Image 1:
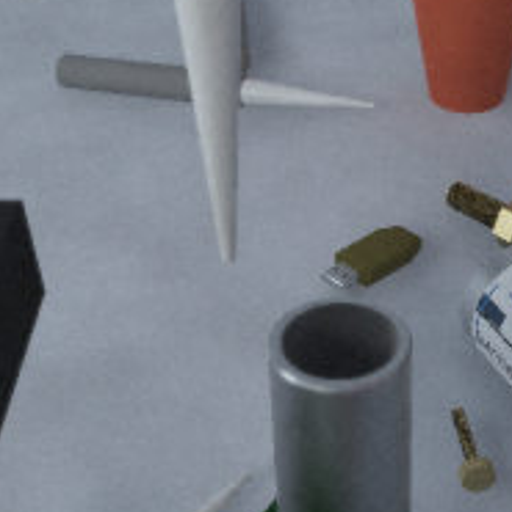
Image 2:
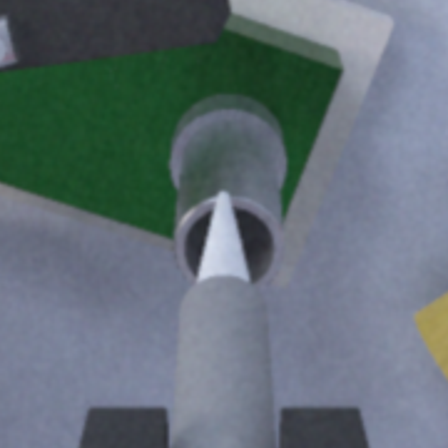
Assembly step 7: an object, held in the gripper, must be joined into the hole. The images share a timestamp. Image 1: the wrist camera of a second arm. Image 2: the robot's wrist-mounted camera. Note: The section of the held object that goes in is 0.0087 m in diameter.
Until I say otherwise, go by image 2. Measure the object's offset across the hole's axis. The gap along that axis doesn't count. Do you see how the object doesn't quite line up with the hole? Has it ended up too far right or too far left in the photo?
It's ended up too far left.

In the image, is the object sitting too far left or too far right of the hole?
Left

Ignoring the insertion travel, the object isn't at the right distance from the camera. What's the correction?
Move it farther from the camera.
